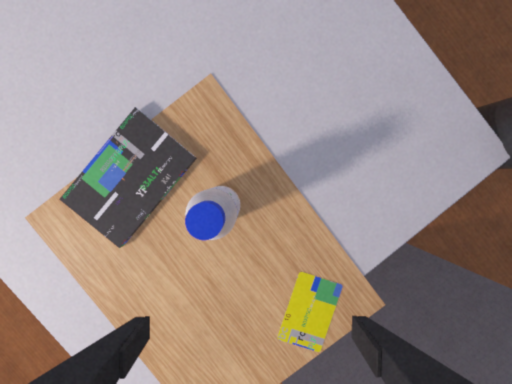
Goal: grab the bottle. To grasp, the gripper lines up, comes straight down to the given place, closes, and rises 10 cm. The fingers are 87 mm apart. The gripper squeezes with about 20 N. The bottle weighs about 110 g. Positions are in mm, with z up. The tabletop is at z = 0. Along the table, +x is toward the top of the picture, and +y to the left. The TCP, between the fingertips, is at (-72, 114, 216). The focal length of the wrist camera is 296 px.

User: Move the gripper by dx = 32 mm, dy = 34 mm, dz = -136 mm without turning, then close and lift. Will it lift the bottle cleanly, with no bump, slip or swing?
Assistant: Yes.
